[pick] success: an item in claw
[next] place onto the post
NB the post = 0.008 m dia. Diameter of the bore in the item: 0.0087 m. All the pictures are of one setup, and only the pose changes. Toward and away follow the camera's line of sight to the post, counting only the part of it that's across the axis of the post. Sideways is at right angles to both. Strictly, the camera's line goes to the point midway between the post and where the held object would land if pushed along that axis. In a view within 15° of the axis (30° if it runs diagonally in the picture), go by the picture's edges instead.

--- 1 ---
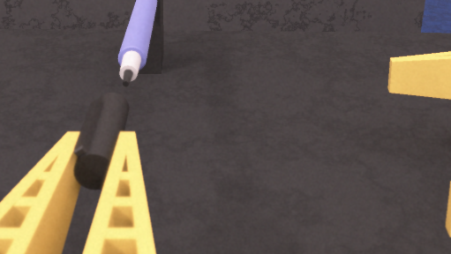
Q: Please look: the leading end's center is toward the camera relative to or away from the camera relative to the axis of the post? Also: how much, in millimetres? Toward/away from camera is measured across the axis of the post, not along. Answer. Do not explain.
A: toward, 3 mm

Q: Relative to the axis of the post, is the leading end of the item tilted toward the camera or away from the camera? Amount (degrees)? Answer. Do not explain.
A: 0°

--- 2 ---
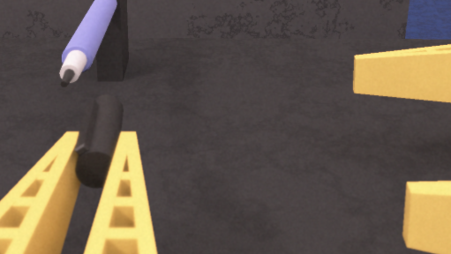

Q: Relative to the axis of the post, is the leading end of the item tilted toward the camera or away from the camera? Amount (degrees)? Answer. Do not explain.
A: away, 1°

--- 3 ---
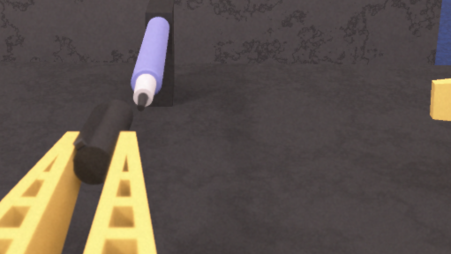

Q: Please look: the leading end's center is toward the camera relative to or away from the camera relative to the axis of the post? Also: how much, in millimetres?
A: away, 3 mm

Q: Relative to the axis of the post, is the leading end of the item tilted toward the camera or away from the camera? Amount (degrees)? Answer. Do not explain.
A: away, 2°

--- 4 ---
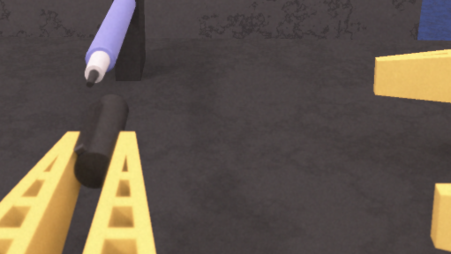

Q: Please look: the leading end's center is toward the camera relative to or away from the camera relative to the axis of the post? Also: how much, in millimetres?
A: 0 mm

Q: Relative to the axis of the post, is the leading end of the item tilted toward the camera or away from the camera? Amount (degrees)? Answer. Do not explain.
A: 0°

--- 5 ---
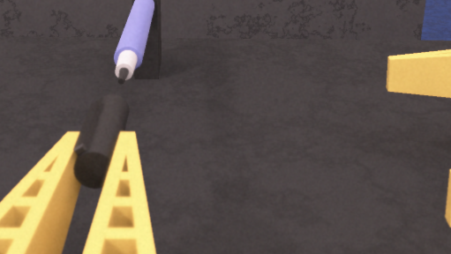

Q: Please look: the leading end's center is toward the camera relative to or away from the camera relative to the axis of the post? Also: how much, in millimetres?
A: 0 mm

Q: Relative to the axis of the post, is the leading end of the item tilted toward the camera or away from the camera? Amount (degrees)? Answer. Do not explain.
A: 0°

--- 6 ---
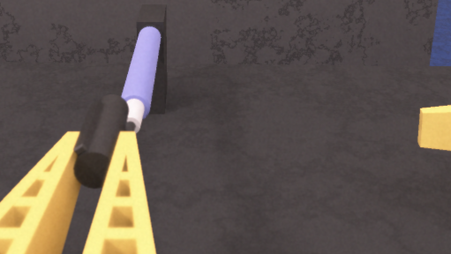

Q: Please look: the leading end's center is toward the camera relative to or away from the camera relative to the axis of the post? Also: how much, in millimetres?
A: toward, 10 mm

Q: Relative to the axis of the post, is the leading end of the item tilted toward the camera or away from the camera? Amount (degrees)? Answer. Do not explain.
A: 0°

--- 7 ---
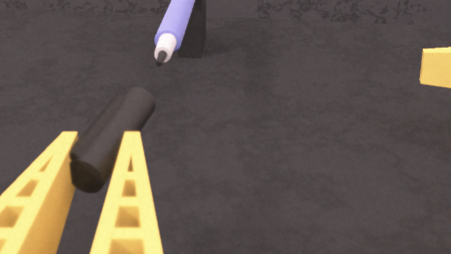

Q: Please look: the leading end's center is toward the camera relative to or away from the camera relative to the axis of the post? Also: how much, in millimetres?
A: toward, 4 mm

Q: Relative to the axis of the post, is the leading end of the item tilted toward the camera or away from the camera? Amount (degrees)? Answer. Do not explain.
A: toward, 11°

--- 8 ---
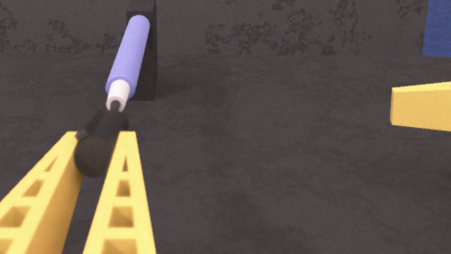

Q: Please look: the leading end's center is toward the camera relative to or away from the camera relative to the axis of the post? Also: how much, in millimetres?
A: toward, 3 mm

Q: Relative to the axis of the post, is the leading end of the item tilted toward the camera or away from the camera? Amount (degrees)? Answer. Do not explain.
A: away, 14°
